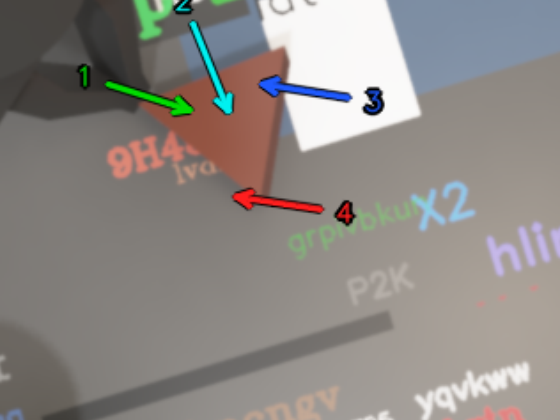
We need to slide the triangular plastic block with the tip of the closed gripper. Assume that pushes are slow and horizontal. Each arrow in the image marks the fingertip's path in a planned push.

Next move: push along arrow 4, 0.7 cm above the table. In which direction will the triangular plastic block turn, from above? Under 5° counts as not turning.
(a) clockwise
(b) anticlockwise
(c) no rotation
a

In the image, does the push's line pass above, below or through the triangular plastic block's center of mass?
Below it

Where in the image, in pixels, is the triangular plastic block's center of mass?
(233, 123)
